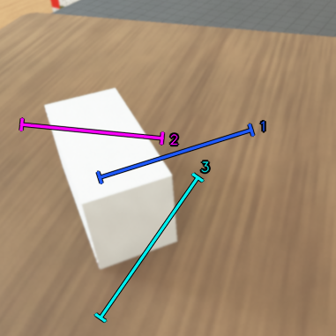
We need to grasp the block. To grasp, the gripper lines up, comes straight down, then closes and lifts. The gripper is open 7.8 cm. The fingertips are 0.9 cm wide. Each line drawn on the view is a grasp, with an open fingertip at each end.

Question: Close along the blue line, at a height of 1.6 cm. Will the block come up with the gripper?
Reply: No
